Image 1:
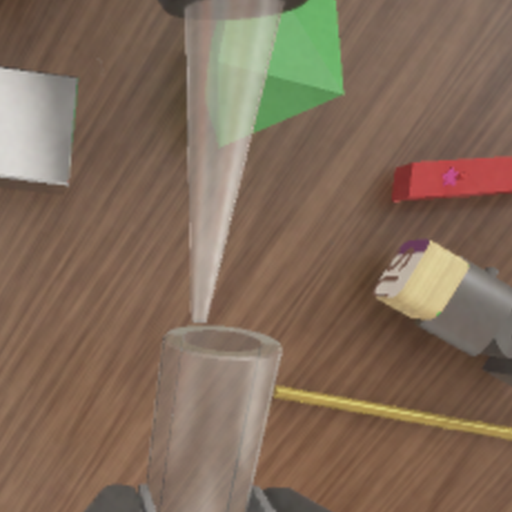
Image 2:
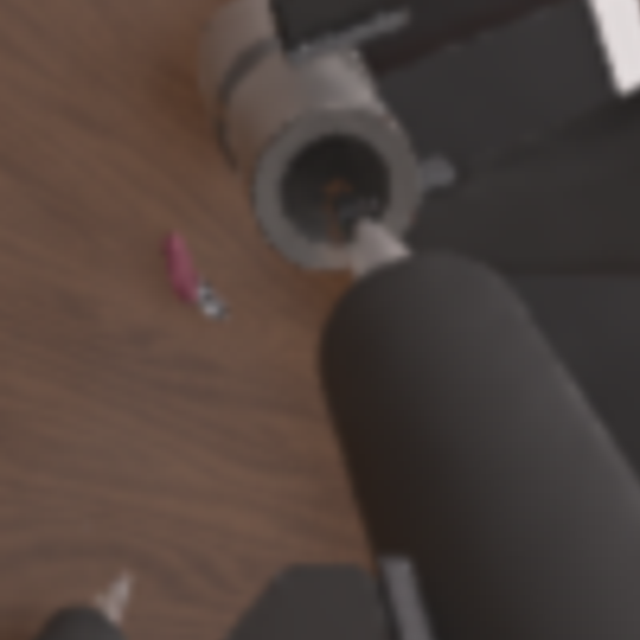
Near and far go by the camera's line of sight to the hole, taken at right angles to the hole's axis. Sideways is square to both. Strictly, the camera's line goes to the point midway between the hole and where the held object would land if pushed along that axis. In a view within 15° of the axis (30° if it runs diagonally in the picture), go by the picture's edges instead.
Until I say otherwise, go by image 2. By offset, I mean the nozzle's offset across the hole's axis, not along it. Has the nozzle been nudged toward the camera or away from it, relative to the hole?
Away from it
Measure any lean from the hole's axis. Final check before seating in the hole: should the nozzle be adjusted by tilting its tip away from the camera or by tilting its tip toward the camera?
It should be adjusted by tilting its tip 1.5° away from the camera.
